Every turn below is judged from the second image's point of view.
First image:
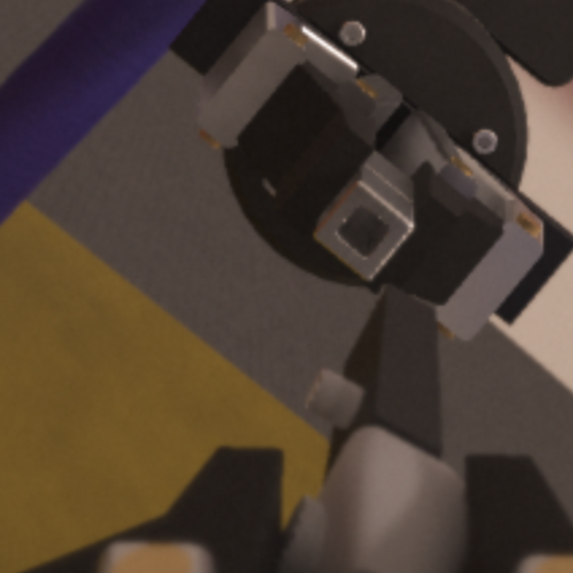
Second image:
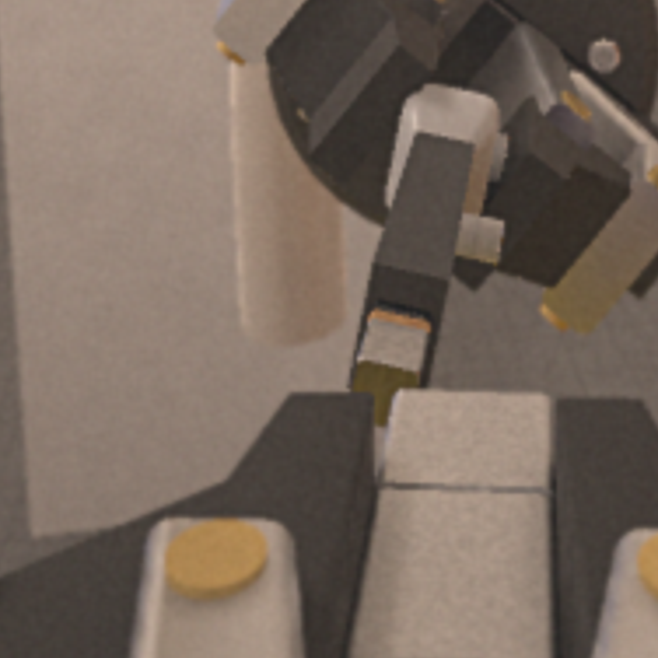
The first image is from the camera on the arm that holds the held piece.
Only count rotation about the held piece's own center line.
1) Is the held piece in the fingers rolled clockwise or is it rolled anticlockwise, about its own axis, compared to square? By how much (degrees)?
anticlockwise, 27°

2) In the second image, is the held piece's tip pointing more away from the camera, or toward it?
toward
